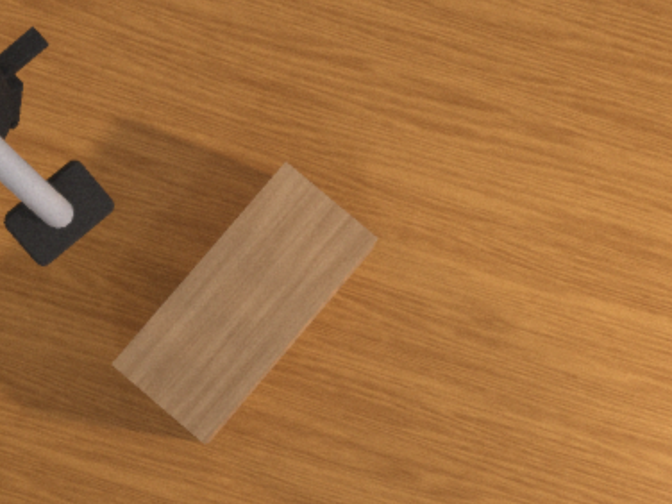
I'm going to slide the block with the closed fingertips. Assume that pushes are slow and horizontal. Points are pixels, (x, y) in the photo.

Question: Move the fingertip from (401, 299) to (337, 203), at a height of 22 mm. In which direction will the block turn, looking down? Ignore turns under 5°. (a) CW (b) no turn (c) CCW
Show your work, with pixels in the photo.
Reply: In the photo, it goes mostly up.
The center of mass is at (246, 305).
The push's line passes right of the center of mass.
Pushing up, right of the center of mass, turns it counterclockwise.
Answer: c
